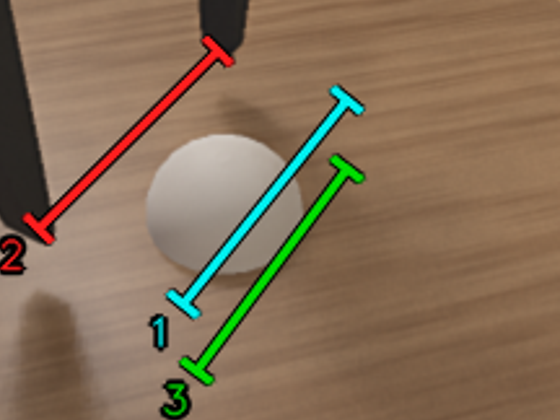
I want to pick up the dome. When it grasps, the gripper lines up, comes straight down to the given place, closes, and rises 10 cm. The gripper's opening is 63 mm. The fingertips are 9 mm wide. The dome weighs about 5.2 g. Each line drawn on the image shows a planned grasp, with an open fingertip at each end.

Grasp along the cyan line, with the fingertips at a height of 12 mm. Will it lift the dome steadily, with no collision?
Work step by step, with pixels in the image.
Open fingertips: [183, 304] and [347, 100]
Way in: clear.
The fingers overlap it by 3 mm from their tips.
They meet a corner or a slope.
That's too steep for friction to hold.
Answer: No
